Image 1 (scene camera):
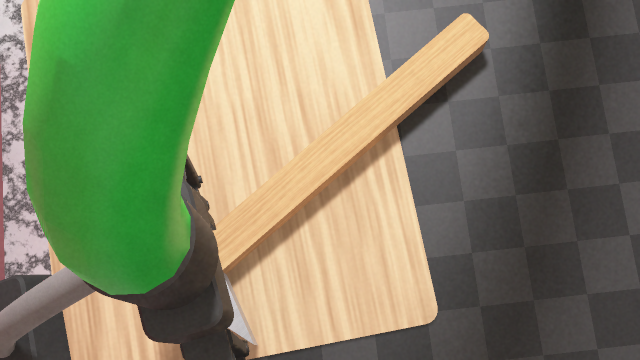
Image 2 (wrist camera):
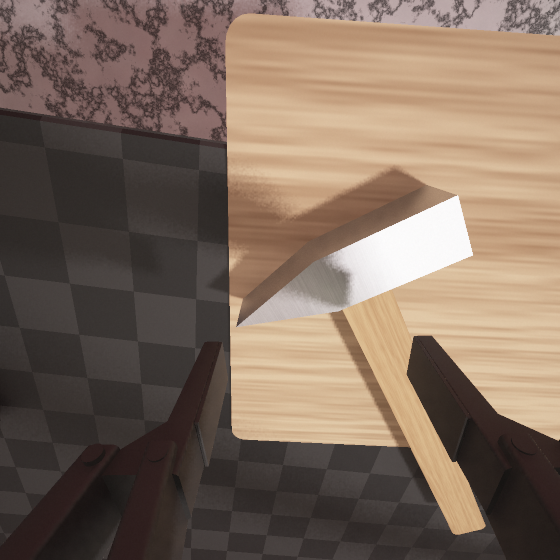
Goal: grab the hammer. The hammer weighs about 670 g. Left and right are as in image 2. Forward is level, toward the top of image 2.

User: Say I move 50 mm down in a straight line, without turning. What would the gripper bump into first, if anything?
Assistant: The hammer
